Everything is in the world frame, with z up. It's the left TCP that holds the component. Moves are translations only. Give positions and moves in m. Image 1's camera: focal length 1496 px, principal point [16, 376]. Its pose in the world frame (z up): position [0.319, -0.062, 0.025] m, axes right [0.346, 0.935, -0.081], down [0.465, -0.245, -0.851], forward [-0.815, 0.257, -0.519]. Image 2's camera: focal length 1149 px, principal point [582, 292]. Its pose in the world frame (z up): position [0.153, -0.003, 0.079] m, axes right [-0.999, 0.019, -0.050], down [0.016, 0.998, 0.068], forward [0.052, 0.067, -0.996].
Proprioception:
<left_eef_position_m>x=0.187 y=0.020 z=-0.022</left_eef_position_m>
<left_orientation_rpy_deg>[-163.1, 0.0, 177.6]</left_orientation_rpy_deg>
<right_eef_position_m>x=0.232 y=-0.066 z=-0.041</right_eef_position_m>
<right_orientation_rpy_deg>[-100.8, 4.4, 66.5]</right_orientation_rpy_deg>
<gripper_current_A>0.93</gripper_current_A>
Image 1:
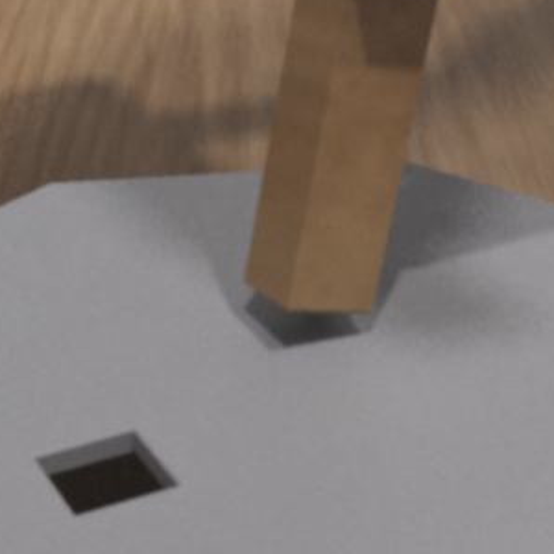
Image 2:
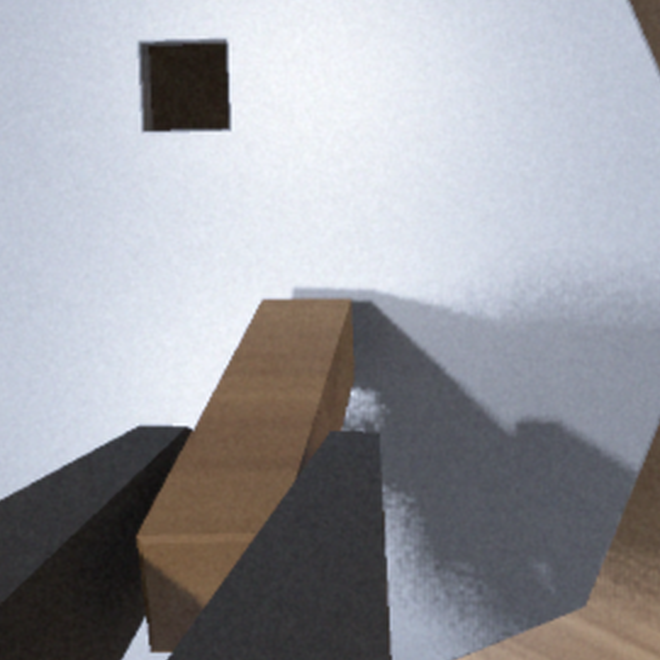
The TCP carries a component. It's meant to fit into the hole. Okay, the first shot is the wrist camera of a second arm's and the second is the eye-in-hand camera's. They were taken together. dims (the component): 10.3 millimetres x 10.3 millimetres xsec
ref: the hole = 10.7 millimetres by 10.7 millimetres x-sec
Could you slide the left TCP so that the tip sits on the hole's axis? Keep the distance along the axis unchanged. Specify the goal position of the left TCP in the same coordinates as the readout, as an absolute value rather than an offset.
x=0.202 y=-0.011 z=-0.022
